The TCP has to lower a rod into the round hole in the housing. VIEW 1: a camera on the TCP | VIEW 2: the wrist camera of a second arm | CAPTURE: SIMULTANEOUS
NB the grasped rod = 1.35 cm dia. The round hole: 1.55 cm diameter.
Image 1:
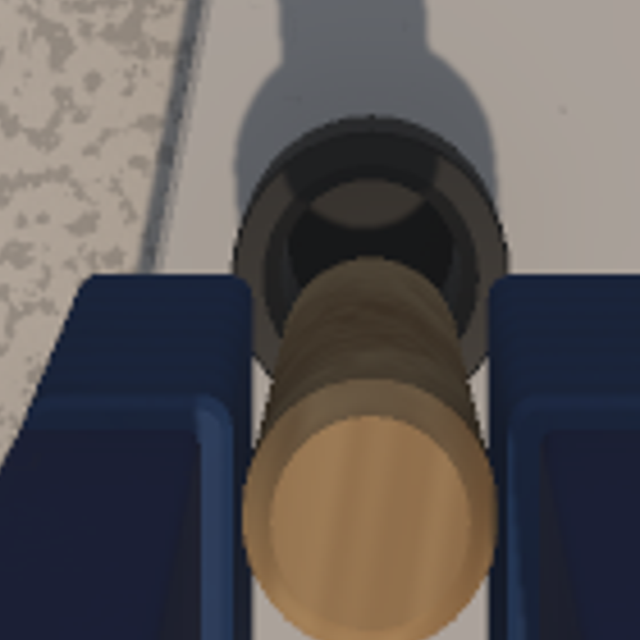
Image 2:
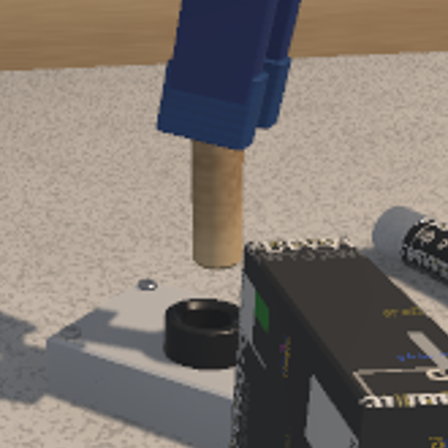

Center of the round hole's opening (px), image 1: (370, 276)
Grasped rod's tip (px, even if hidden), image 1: (370, 347)
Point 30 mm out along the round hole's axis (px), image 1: (369, 362)
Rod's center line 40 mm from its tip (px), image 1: (370, 477)
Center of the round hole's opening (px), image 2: (207, 314)
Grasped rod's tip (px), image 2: (217, 263)
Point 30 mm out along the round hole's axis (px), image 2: (212, 215)
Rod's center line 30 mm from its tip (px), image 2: (217, 157)
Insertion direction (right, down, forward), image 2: [0.03, 0.91, 0.40]
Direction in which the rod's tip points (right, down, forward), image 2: [0.07, 0.92, 0.38]
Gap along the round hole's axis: 16.2 mm
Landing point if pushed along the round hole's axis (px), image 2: (214, 316)
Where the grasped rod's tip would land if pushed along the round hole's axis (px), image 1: (370, 302)
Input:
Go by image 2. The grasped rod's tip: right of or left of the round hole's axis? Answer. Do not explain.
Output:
Right
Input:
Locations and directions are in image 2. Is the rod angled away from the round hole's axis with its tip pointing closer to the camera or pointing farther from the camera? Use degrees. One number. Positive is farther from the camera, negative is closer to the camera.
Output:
-1.0
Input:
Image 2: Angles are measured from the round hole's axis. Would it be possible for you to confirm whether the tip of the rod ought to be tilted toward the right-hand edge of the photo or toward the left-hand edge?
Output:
It ought to be tilted toward the left-hand edge.
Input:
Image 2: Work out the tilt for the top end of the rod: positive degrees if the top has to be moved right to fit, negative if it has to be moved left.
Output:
+2.8°
